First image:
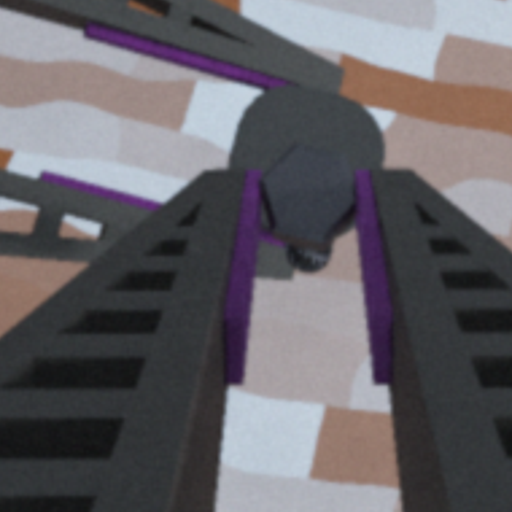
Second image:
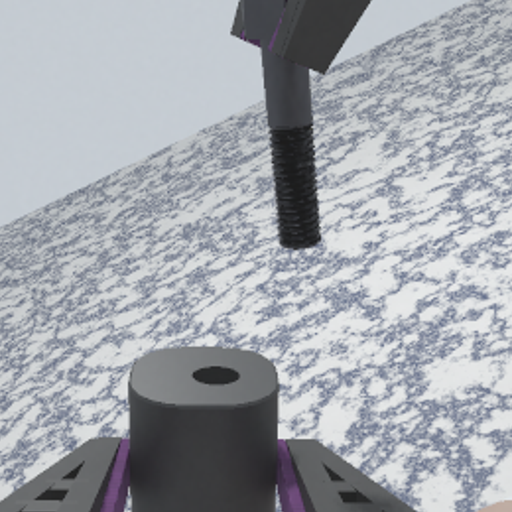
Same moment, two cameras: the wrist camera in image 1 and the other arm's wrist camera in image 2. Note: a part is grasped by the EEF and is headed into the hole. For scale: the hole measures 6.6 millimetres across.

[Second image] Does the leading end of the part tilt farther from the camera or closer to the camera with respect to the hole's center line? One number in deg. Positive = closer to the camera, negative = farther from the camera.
-6
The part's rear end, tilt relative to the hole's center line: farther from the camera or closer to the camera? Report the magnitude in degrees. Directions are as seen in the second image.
6° closer
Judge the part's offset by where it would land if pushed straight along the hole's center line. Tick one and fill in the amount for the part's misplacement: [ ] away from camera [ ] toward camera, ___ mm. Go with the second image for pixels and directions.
Away from camera, 3.5 mm
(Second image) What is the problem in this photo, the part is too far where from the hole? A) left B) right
B
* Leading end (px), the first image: (309, 250)
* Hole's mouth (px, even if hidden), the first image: (299, 171)
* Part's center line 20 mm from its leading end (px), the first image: (309, 217)
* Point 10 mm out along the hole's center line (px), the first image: (304, 164)
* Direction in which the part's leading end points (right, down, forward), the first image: [0.00, 0.37, 0.93]
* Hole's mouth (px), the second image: (216, 375)
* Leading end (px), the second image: (299, 242)
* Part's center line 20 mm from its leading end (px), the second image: (288, 95)
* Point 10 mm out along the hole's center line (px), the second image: (216, 307)
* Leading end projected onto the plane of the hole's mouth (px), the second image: (295, 368)
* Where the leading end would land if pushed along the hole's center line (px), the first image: (299, 254)
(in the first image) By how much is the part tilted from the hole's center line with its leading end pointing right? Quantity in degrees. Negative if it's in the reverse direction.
4
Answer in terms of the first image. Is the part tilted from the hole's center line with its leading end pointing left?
No
